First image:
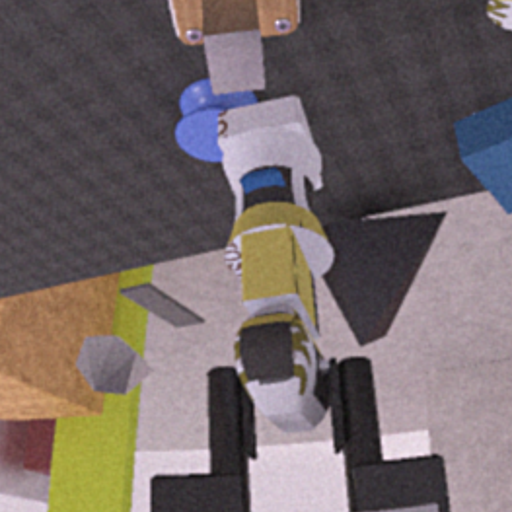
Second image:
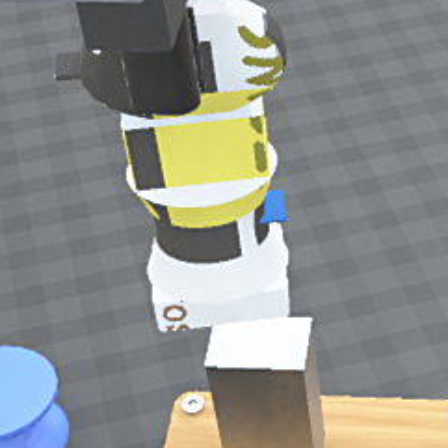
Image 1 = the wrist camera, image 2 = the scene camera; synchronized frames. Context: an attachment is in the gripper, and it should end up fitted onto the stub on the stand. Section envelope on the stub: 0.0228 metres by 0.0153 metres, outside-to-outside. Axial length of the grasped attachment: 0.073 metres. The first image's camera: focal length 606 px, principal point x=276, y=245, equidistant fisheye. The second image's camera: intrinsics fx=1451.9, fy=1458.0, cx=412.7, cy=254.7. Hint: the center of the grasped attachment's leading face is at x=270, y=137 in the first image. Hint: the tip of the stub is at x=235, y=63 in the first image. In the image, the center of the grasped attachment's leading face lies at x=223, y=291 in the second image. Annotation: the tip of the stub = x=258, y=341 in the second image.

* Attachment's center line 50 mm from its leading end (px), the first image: x=284, y=317
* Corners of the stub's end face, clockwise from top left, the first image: x=202, y=36, x=260, y=29, x=265, y=88, x=213, y=94
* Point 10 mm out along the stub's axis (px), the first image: x=237, y=88
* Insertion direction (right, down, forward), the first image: [-0.11, -0.86, 0.49]
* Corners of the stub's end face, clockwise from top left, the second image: x=215, y=315, x=311, y=318, x=303, y=369, x=204, y=365
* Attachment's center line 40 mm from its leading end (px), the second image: x=199, y=148
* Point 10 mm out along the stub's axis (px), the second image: x=254, y=313
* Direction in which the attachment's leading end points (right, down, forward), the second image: [0.03, 0.72, 0.69]
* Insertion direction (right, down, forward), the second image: [0.03, 0.69, 0.72]
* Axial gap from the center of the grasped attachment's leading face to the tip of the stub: 25.2 mm
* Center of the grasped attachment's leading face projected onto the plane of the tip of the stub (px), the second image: x=236, y=365
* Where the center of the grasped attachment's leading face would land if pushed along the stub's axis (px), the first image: x=262, y=71
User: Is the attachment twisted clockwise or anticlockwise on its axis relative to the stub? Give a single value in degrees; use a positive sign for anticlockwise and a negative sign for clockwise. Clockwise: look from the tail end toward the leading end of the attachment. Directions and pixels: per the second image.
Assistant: 11.6
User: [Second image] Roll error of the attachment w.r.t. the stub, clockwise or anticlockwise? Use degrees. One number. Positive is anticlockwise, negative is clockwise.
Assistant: 11.6
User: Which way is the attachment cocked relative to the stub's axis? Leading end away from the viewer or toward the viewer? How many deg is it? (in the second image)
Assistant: Toward, 2.4°
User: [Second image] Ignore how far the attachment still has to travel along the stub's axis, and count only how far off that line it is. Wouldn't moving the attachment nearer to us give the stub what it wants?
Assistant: No
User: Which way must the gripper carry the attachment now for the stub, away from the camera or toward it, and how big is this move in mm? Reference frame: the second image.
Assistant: Away from the camera, 5.8 mm.
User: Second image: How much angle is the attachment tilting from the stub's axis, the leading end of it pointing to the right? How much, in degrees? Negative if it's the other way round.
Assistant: -0.6
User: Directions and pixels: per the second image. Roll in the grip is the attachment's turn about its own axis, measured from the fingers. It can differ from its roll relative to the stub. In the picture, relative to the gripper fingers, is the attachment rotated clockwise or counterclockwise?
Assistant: It's rotated counterclockwise.
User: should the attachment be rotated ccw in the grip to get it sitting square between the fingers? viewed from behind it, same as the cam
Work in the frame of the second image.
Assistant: no
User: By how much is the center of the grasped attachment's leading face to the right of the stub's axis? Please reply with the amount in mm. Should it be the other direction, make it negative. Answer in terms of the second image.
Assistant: -5.9
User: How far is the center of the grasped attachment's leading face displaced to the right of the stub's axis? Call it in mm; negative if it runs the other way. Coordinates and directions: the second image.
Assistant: -5.9
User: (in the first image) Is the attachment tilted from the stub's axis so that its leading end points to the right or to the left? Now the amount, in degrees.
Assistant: Right, 2.5°
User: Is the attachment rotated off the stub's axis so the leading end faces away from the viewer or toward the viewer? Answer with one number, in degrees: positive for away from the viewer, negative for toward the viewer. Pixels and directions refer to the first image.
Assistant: -0.1
